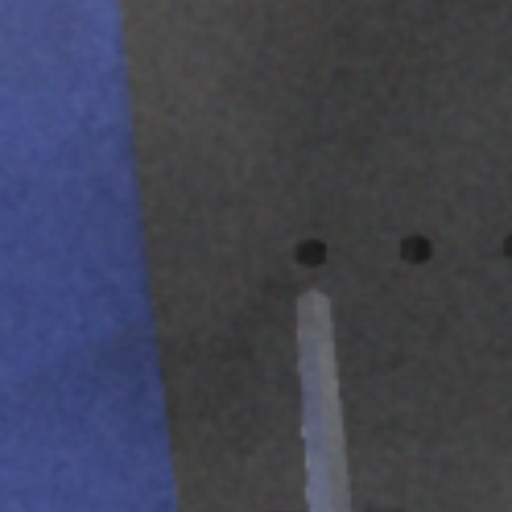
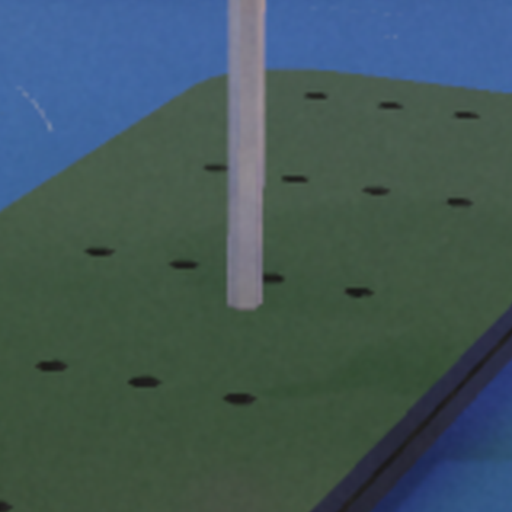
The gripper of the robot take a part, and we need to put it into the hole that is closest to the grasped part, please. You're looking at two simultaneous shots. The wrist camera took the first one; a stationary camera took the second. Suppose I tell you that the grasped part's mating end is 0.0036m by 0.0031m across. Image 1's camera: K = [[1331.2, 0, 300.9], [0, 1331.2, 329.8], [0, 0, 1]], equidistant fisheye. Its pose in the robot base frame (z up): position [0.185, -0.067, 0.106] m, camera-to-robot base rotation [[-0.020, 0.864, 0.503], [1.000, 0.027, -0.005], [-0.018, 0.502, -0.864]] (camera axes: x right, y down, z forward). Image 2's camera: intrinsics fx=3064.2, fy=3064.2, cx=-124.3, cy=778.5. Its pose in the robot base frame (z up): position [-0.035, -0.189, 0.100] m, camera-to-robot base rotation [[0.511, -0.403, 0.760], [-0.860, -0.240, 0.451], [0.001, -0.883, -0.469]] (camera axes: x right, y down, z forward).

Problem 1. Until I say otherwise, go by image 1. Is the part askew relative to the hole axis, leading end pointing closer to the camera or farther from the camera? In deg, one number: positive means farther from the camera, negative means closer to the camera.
+0.4
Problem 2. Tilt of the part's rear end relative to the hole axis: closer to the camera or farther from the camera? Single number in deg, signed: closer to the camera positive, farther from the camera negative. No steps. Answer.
+0.4
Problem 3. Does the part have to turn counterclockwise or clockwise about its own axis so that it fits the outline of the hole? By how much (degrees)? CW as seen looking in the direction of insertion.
Hard to tell from this view: probably between 8.0 deg clockwise and 24.0 deg counterclockwise. A closer look or another angle would help.
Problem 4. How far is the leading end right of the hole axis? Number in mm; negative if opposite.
+0.3
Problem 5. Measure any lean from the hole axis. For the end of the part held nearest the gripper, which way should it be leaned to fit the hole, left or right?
left
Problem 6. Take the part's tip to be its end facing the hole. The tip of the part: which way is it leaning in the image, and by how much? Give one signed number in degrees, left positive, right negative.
3.0°
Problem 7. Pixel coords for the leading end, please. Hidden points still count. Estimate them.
(312, 305)
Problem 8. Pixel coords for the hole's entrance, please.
(310, 253)
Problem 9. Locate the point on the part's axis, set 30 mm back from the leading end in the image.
(328, 491)
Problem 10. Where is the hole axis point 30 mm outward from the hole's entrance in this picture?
(306, 415)
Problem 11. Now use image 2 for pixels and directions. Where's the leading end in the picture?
(244, 306)
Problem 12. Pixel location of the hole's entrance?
(239, 398)
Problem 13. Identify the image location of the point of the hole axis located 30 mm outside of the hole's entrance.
(256, 119)
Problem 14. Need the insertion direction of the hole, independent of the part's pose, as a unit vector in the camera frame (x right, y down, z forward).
[0.00, 0.88, 0.47]
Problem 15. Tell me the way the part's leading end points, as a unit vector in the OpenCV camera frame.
[0.05, 0.89, 0.45]
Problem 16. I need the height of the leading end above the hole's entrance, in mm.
10.0 mm
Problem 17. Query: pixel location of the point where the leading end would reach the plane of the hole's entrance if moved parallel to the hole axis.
(239, 396)
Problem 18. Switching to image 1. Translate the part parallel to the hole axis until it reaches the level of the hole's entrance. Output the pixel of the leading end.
(313, 257)
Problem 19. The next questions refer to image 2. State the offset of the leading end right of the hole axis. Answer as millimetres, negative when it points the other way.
0.0
